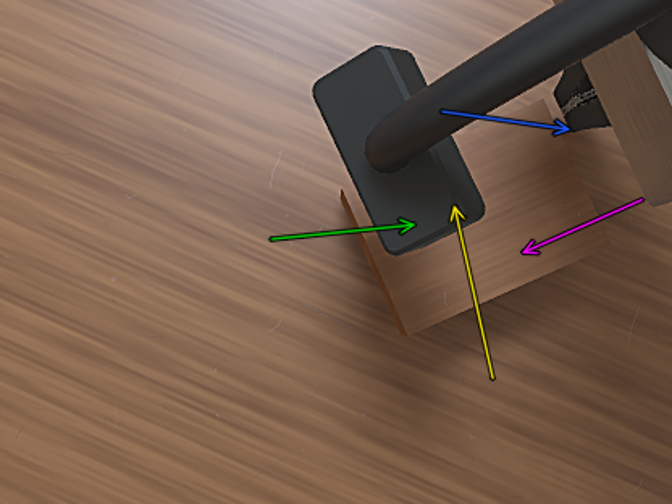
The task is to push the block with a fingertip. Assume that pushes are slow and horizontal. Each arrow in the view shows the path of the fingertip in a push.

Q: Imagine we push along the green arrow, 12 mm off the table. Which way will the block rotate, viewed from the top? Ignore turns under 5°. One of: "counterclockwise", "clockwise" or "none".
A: none
